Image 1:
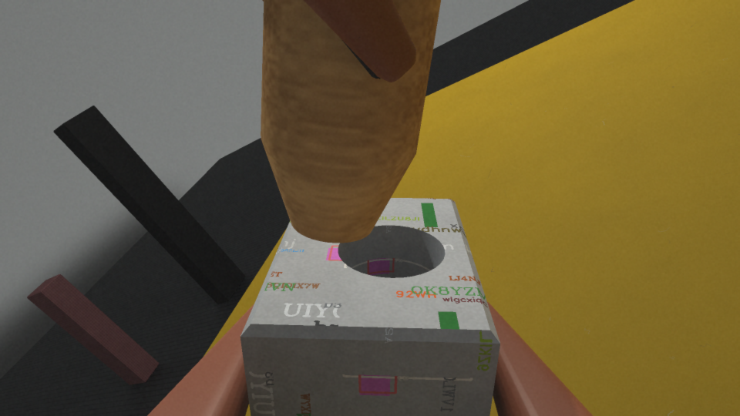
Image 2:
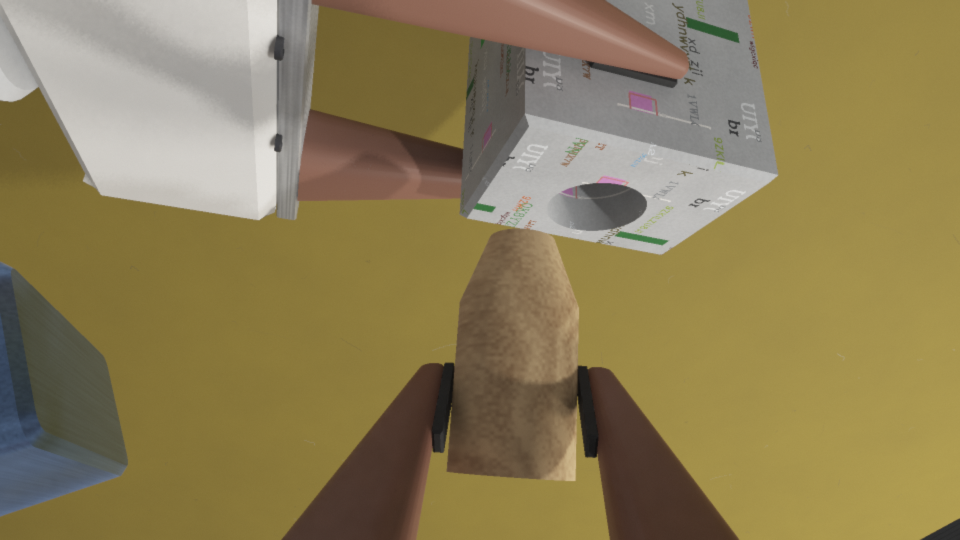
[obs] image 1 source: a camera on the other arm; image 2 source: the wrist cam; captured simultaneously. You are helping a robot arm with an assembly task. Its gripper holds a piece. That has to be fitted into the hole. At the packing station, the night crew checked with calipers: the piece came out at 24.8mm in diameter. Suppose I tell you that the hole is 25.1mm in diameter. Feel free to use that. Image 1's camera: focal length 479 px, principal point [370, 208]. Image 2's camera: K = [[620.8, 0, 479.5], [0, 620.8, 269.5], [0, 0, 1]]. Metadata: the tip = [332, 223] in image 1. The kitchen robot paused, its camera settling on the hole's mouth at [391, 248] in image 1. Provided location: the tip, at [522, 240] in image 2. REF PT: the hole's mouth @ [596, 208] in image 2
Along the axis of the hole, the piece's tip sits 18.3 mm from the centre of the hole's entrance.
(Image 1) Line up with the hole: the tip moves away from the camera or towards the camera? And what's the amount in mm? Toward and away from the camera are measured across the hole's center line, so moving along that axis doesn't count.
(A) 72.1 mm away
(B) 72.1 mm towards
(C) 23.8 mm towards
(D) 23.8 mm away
D
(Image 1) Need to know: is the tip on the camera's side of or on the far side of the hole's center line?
camera's side
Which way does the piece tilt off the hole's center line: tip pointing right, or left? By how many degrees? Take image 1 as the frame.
left, 6°
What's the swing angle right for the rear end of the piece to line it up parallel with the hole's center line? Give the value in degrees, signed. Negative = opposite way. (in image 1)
-6
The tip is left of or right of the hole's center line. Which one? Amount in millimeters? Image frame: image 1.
left, 11.8 mm
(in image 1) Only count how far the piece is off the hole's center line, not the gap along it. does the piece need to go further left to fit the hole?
no
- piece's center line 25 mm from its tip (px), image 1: [345, 76]
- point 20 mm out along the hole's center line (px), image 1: [393, 168]
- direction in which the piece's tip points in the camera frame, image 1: [-0.11, 0.91, 0.41]
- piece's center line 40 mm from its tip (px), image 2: [512, 431]
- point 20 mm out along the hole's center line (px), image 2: [599, 281]
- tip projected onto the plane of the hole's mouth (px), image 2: [522, 167]
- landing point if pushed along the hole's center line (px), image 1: [334, 310]
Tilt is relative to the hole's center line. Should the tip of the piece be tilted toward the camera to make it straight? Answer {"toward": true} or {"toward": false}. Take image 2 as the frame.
{"toward": false}
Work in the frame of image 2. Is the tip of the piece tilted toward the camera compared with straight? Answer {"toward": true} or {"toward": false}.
{"toward": true}
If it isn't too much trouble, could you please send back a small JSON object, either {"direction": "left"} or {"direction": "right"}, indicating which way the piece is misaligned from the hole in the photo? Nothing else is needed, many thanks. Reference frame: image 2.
{"direction": "left"}
